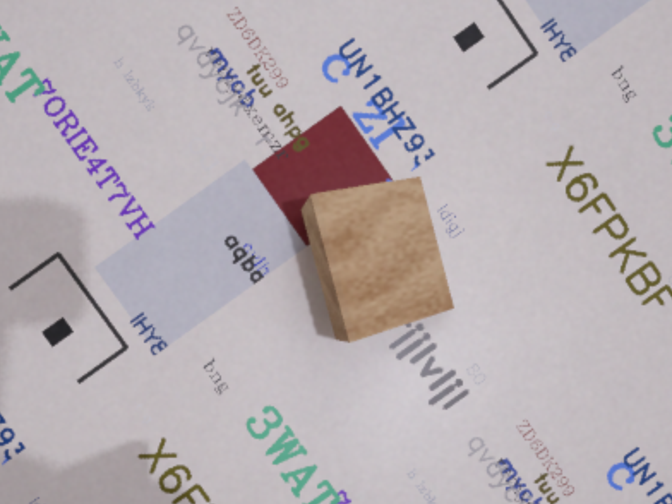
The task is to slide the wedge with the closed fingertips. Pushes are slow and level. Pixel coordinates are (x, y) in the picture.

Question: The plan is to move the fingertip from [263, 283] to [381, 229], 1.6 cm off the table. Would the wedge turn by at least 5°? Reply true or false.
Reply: true
